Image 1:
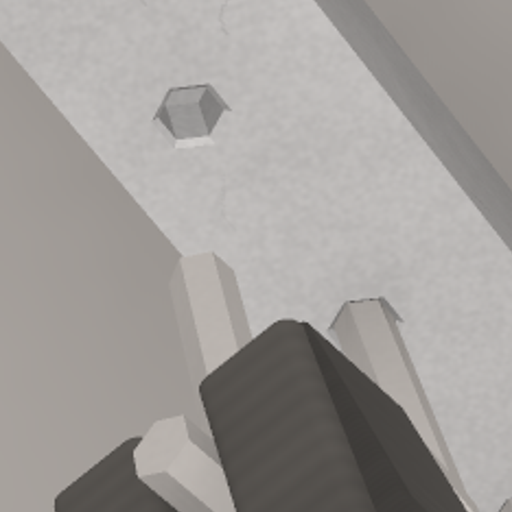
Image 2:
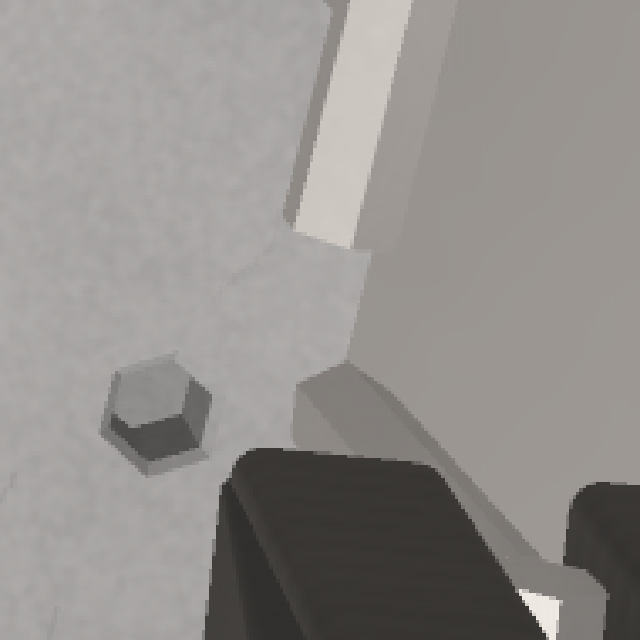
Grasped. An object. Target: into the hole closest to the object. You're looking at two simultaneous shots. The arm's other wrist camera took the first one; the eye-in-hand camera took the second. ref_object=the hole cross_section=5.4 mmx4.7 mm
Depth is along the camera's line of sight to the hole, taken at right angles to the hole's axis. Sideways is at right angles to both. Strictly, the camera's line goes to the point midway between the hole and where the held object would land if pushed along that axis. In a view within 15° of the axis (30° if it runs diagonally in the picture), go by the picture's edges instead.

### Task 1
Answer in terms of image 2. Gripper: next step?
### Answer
Swing the object's rear end 2° left, pivoting on its tip. Twist it 7° clockwise, as seen from its rear end. Move the object 7 mm left. Then guide it straight in.
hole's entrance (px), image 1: (192, 116)
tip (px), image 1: (200, 275)
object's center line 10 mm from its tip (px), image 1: (220, 353)
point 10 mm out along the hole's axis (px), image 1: (212, 179)
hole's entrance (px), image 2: (162, 414)
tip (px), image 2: (339, 413)
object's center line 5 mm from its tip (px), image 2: (366, 445)
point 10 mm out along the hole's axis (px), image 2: (197, 478)
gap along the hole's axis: 12 mm
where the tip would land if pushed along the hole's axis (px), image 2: (286, 337)
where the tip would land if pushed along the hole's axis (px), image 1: (175, 191)
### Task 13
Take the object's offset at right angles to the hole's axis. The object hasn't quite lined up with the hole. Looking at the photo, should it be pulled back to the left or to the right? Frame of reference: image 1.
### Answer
It should be pulled back to the right.
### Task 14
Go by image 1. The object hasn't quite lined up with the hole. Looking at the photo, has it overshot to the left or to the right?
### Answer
It has overshot to the left.
